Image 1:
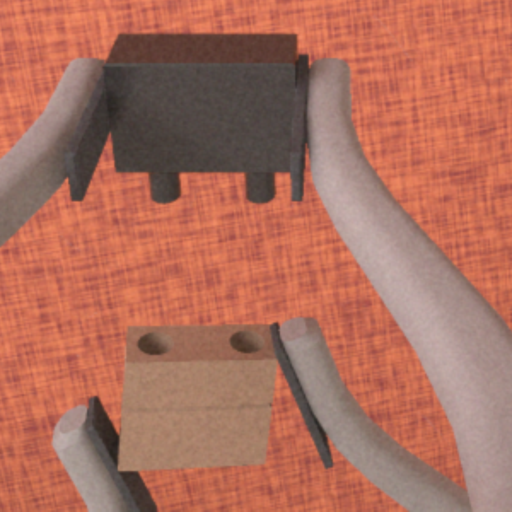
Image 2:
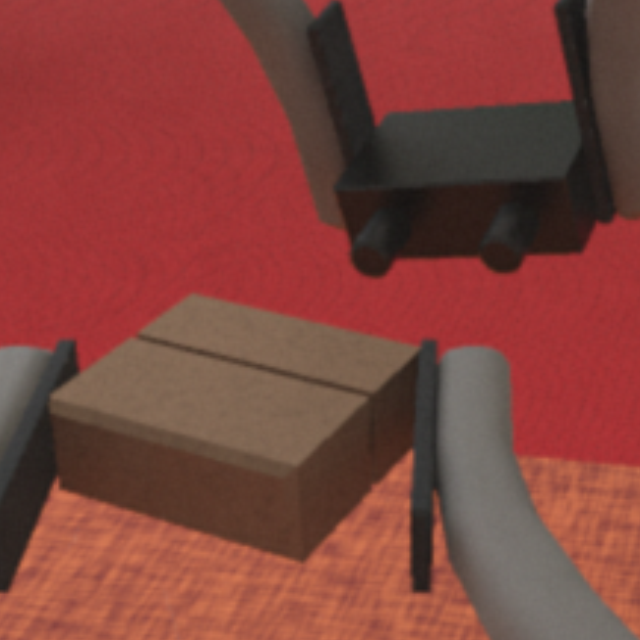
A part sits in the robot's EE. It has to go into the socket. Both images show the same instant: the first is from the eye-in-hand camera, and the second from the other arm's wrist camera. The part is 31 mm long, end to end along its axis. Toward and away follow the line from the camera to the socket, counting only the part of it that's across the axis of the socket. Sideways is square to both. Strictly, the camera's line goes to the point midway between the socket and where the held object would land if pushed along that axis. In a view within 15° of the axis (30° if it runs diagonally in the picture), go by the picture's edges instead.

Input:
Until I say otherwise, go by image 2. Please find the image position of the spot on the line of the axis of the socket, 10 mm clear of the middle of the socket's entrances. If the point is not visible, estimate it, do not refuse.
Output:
[351, 324]

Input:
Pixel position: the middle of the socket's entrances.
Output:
[305, 363]

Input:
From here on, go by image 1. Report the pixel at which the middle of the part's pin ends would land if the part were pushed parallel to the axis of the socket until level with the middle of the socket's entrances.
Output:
[199, 338]

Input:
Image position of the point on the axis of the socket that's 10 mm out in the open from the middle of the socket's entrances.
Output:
[206, 297]

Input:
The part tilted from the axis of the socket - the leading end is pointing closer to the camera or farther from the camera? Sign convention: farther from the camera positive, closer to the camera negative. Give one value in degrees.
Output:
8

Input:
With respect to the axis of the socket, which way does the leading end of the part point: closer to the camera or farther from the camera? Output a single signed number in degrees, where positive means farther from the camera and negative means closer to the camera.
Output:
8

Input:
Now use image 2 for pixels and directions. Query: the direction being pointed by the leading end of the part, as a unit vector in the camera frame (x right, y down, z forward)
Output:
[-0.29, 0.52, -0.80]

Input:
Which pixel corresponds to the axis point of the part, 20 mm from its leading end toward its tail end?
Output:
[479, 180]

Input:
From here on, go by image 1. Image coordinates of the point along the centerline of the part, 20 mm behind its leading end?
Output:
[207, 104]

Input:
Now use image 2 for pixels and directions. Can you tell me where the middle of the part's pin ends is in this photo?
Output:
[432, 260]

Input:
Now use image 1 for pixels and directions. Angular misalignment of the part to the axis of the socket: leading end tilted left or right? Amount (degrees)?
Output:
8 degrees right

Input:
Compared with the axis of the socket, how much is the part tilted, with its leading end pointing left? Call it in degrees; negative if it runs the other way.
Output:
-8

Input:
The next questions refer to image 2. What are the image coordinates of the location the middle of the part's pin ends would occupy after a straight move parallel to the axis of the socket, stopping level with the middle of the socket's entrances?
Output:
[303, 372]

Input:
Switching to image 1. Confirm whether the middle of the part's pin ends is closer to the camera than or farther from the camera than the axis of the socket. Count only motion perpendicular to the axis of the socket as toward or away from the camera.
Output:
Farther

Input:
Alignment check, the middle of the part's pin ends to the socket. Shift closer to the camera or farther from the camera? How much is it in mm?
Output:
1.1 mm closer

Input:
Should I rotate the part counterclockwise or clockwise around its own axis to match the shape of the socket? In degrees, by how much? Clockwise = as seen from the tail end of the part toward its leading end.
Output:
10 degrees counterclockwise

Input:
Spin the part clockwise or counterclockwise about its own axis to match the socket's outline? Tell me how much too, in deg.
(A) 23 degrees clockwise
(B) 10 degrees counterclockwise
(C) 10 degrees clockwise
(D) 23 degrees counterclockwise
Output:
B

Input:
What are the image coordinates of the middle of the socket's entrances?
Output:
[201, 342]

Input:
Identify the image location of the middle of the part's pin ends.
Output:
[213, 196]
